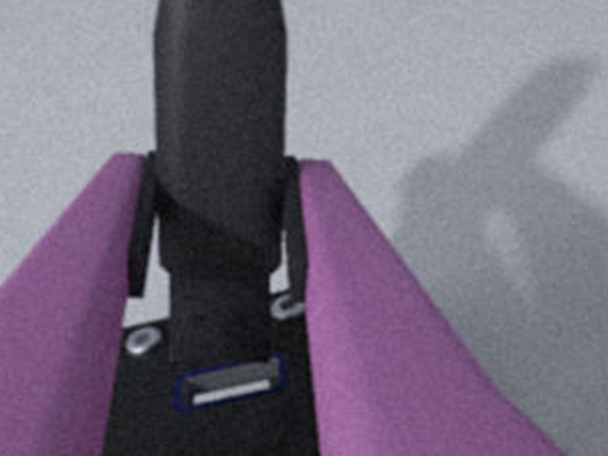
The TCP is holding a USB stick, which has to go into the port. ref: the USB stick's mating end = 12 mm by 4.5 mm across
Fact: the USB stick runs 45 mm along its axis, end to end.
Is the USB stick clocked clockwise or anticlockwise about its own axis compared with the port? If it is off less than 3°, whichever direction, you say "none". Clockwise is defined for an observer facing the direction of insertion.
none

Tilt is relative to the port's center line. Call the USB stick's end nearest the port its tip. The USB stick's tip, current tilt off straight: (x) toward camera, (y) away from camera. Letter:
x

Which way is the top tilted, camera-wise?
Away from the camera.

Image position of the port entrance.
(229,382)

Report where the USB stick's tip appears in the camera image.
(220,354)

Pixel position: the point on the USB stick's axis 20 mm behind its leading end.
(220,201)

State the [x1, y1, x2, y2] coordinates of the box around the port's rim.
[180, 357, 279, 407]

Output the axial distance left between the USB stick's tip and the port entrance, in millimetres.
4.7 mm
